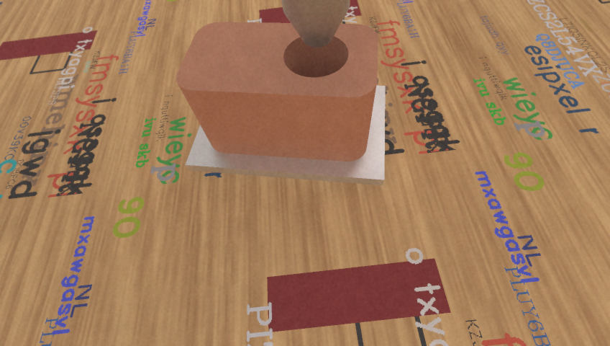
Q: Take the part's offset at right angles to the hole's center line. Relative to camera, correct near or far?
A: Near

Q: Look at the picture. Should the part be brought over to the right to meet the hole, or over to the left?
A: left

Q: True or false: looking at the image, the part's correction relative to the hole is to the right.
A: False

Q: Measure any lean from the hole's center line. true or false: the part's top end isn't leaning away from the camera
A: true
